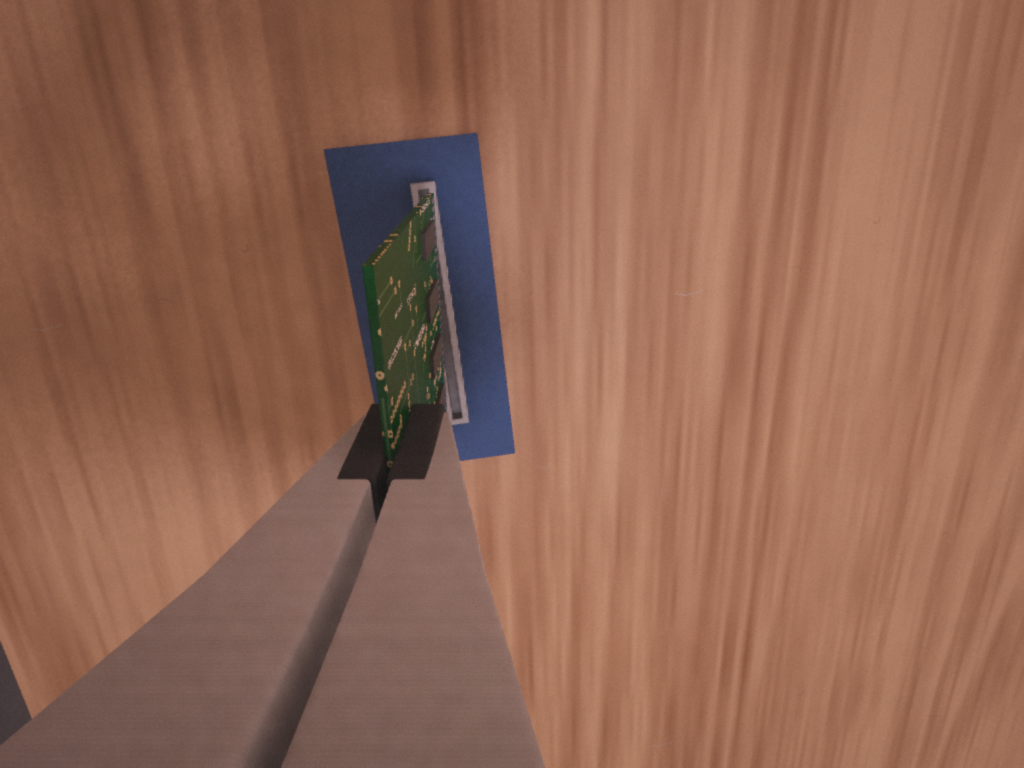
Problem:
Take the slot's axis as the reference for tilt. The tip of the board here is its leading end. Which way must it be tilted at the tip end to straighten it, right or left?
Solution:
left
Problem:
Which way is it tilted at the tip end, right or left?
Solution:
right
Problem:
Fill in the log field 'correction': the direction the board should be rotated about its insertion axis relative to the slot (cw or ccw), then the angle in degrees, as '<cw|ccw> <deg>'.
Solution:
ccw 6
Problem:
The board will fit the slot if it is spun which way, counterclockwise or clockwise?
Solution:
counterclockwise
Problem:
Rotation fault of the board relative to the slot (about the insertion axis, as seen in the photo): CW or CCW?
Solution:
CW
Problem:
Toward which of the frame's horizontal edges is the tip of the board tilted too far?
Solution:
Toward the top edge
